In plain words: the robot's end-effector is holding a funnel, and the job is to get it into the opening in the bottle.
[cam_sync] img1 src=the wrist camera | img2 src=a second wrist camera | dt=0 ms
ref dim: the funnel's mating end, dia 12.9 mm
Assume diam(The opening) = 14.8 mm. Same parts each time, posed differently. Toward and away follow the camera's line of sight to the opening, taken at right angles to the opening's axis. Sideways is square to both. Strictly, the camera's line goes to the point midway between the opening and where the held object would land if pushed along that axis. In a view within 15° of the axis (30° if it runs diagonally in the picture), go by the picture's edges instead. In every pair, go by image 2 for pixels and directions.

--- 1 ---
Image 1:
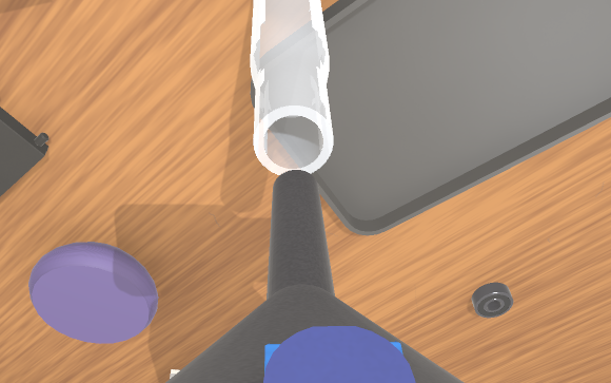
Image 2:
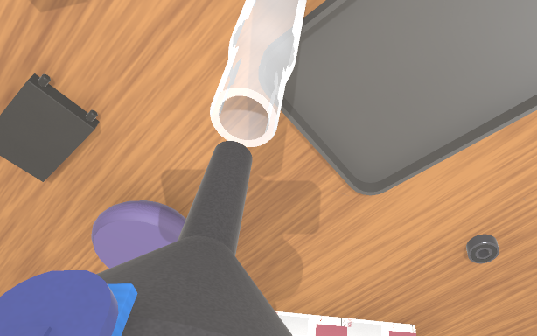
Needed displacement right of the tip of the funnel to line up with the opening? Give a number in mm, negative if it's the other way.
0.0
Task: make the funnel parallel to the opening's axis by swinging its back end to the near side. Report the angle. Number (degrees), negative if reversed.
0
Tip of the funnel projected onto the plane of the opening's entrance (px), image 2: (244,118)
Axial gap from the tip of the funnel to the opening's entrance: 19.3 mm

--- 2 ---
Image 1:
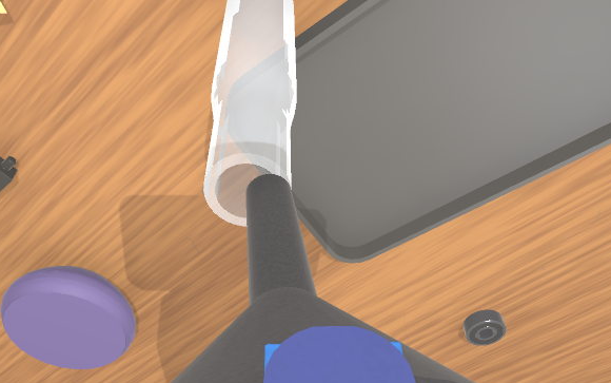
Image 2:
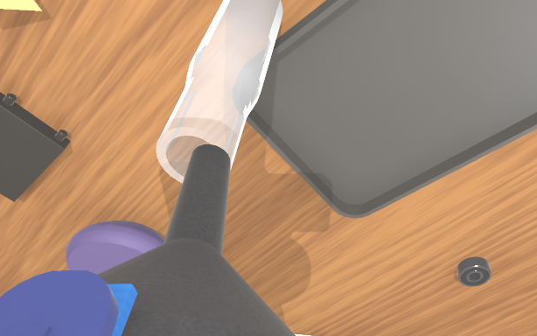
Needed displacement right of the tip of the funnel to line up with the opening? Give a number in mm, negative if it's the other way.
-4.2
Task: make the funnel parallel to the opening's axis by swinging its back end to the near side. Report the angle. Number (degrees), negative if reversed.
-3
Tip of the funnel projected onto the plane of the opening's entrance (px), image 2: (211,159)
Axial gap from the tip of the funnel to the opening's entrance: 0.7 mm
